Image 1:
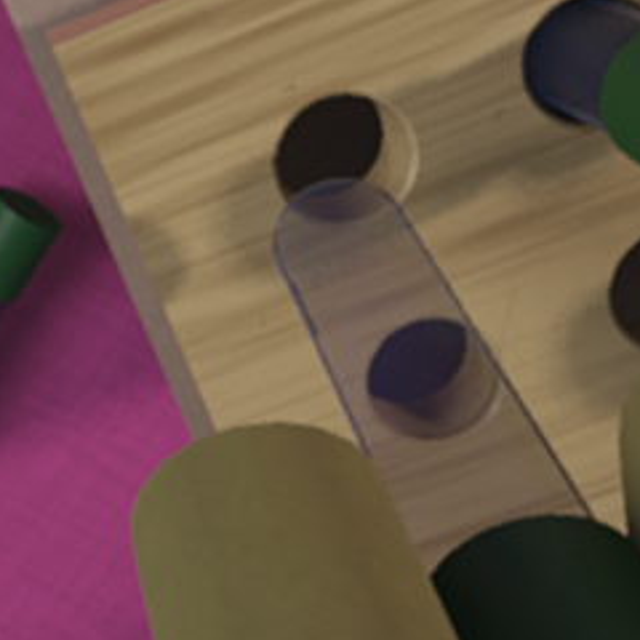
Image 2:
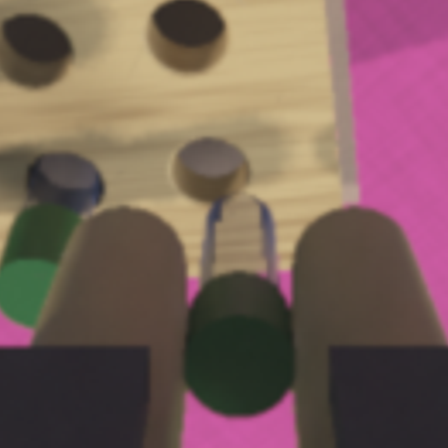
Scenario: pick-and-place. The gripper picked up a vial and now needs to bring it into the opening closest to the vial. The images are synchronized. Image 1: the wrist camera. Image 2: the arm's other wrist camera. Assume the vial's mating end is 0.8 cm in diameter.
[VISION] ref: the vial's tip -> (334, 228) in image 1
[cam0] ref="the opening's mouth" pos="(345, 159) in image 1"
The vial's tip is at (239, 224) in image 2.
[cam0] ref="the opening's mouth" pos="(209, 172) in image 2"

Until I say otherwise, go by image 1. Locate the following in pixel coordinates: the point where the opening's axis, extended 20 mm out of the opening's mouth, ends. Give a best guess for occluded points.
(448, 254)
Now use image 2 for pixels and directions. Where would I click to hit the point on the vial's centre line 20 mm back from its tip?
(239, 287)
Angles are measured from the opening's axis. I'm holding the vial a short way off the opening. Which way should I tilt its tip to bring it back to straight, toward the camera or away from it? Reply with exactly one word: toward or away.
toward
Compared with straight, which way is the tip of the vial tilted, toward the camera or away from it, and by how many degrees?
Away from the camera, 16.2°
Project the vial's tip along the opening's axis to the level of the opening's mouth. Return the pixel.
(242, 171)
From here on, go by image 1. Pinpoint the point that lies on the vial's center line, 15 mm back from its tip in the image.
(421, 391)
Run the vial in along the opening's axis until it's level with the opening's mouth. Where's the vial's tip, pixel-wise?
(289, 178)
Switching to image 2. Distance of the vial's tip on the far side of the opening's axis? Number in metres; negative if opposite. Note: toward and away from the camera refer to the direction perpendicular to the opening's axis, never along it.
-0.001
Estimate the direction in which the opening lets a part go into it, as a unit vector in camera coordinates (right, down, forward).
[0.03, -0.62, 0.78]
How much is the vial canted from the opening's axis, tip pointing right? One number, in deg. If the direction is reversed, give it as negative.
-0.6
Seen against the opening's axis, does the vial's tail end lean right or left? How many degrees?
0.6 deg right
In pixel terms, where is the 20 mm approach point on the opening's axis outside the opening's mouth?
(199, 270)
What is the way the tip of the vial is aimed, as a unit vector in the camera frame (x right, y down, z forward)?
[0.00, -0.38, 0.92]
